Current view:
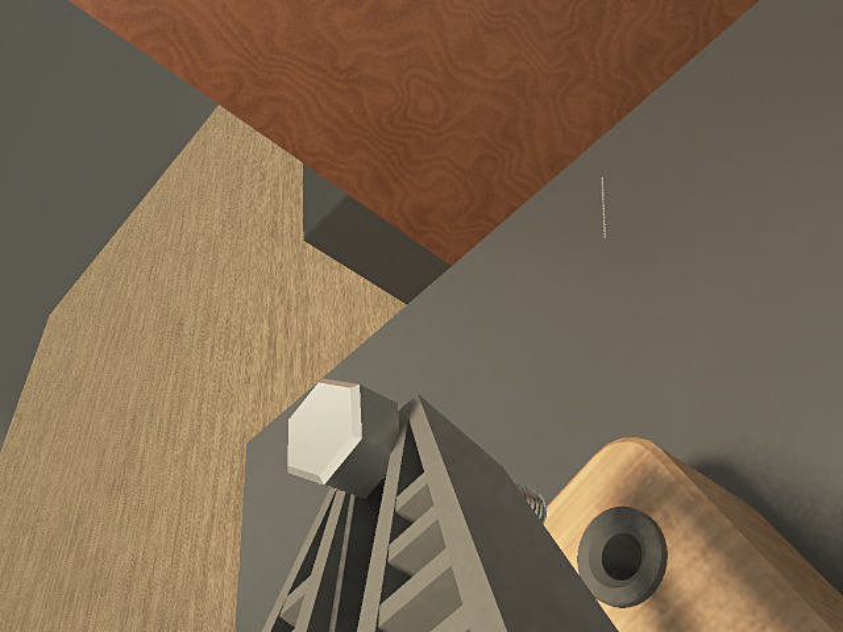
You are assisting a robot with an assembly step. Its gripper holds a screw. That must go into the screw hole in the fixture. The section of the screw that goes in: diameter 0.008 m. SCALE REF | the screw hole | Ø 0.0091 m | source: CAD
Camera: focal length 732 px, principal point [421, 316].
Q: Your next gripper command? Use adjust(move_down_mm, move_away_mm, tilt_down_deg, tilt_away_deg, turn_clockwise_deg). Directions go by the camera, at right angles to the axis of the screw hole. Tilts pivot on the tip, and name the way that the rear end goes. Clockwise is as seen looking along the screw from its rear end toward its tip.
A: adjust(-0.2, 4.5, -1, 9, 0)
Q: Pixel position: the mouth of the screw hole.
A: [616, 553]
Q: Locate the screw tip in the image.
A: [527, 513]
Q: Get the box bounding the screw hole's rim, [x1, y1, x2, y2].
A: [596, 530, 636, 578]
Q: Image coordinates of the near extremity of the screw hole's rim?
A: [635, 562]
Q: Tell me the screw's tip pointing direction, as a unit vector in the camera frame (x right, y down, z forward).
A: [0.63, 0.40, 0.66]
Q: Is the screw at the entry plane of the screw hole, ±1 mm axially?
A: no
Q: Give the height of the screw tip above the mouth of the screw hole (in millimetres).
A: 31.6
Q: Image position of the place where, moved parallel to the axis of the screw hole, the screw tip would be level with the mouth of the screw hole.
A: [634, 563]
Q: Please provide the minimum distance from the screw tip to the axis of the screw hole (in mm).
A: 4.5
